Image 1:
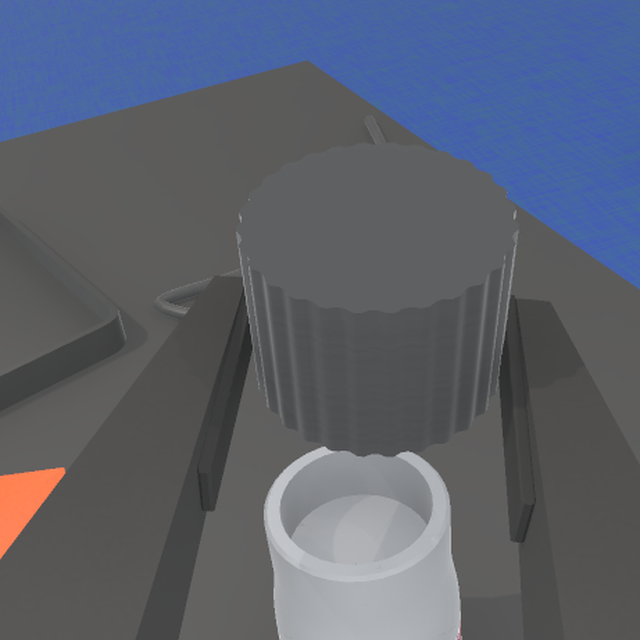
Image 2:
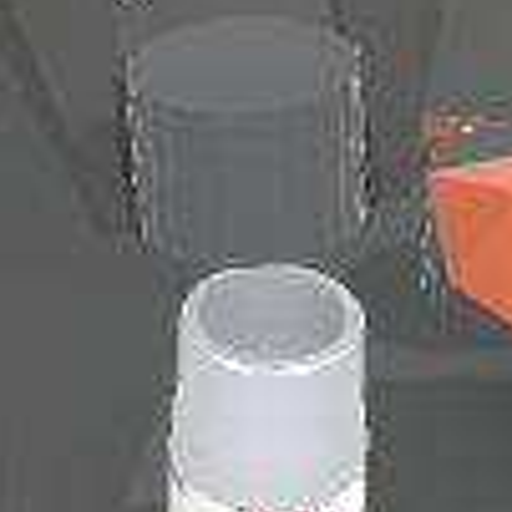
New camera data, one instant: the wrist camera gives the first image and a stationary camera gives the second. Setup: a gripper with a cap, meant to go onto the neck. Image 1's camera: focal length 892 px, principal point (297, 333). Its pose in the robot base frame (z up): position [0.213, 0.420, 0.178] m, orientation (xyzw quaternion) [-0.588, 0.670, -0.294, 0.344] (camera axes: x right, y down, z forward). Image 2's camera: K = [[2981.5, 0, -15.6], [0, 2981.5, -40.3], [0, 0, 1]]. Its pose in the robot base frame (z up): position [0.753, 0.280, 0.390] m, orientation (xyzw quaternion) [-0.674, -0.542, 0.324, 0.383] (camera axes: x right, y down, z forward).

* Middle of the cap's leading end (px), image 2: (250, 213)
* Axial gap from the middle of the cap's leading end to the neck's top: 27.4 mm
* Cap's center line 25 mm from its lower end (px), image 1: (375, 244)
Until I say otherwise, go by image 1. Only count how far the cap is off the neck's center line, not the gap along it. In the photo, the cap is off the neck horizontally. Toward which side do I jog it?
The left side
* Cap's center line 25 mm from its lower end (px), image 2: (243, 87)
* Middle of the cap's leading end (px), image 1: (376, 361)
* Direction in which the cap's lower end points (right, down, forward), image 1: [0.07, 0.72, 0.69]
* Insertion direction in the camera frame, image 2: [0.02, 0.87, 0.50]
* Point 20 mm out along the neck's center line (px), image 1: (346, 421)
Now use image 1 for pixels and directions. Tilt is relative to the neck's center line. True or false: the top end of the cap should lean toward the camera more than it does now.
False
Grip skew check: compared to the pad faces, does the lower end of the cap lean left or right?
Right
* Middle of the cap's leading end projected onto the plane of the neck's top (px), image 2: (247, 337)
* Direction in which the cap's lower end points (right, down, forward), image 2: [0.08, 0.92, 0.39]
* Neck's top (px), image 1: (355, 502)
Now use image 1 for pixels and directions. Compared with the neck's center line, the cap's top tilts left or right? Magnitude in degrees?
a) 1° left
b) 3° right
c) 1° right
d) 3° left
b
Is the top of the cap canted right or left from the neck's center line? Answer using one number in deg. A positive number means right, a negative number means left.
3
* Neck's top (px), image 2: (272, 314)
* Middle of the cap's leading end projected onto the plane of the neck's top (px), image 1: (385, 476)
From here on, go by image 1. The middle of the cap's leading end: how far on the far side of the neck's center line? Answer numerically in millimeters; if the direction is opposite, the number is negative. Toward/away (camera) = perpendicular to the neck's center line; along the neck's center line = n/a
5.9
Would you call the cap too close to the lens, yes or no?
No
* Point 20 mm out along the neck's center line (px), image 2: (275, 226)
